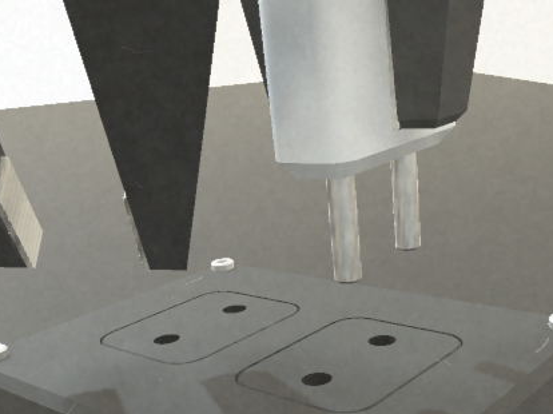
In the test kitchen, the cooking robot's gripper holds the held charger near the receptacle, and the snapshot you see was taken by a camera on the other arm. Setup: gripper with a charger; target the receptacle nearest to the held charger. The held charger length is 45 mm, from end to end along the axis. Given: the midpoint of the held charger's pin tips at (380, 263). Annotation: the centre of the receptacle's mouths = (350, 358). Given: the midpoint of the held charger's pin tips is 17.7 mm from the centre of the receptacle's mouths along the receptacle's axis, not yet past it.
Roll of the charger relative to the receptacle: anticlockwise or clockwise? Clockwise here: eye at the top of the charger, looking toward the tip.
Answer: anticlockwise
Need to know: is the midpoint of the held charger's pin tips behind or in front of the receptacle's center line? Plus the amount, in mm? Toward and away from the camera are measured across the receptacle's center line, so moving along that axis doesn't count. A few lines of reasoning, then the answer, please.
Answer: Tip at (380, 263), receptacle at (350, 358)
Gap along the axis ≈ 17.7 mm
Pushed straight in, it lands at (386, 361)
Its miss has a component of 5.0 px toward the viewer
Scale that way ≈ 2.29 px/mm
Offset = 5.0 / 2.29 = 2.2 mm
Answer: 2.2 mm in front
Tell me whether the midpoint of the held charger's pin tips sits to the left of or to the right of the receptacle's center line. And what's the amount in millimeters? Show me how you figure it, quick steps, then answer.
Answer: Tip at (380, 263), receptacle at (350, 358)
Gap along the axis ≈ 17.7 mm
Pushed straight in, it lands at (386, 361)
Its miss has a component of 35.2 px to the right
Scale that way ≈ 5.73 px/mm
Offset = 35.2 / 5.73 = 6.1 mm
Answer: 6.1 mm right
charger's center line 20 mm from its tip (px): (371, 141)
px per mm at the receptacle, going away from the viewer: 2.3
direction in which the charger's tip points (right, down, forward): [0.09, 0.93, 0.35]
